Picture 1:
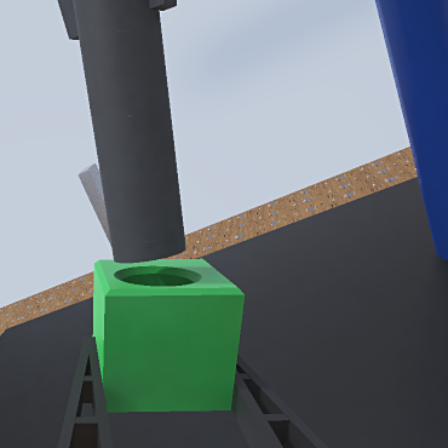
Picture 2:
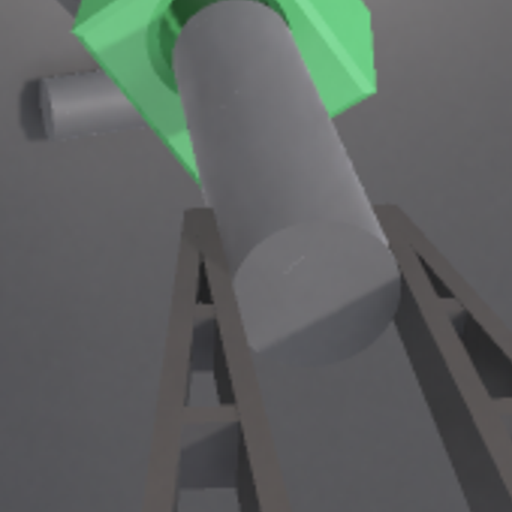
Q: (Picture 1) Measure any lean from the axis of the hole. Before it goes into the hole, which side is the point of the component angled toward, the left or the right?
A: It's angled toward the right.
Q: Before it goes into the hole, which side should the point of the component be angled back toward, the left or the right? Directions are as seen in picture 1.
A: It should be angled back toward the left.
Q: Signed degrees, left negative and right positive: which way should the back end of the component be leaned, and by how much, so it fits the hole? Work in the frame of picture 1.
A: +10.6°
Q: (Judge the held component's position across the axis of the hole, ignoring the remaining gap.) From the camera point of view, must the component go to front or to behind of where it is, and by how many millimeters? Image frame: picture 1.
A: To front, 1.3 mm
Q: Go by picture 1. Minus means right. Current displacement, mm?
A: 2.6 mm
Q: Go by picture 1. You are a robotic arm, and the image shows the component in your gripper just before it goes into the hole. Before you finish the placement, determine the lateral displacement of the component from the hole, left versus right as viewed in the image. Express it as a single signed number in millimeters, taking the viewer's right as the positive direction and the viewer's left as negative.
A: -2.6 mm
